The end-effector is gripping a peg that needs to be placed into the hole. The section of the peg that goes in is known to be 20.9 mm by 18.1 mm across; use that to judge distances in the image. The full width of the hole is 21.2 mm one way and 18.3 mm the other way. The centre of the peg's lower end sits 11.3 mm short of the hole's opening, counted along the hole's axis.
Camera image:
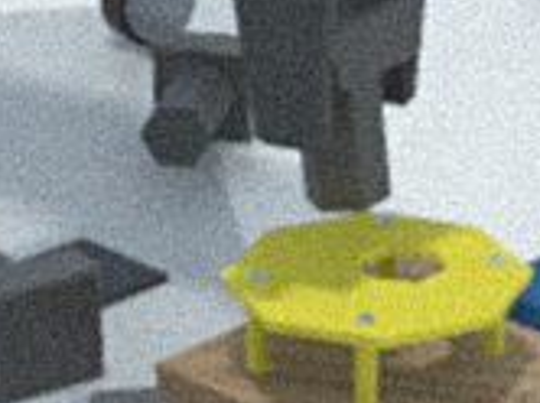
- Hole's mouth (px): [403, 262]
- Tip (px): [348, 196]
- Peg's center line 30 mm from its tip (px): [335, 77]
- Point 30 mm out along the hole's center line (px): [403, 141]
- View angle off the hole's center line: 65.8°
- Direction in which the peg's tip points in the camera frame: [0.11, 0.90, 0.42]
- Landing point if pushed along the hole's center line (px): [349, 241]

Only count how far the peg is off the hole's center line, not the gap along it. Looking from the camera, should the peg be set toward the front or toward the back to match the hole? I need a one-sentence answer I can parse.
It should be set toward the front.

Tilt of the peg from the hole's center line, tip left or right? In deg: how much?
Right, 5.4°
